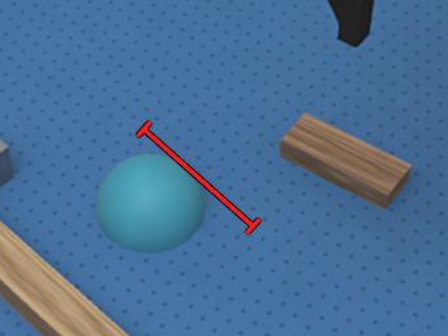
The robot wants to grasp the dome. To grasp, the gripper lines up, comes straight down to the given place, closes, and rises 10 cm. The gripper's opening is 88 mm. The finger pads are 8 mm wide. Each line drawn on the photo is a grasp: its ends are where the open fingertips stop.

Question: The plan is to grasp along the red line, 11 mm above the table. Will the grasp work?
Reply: No.
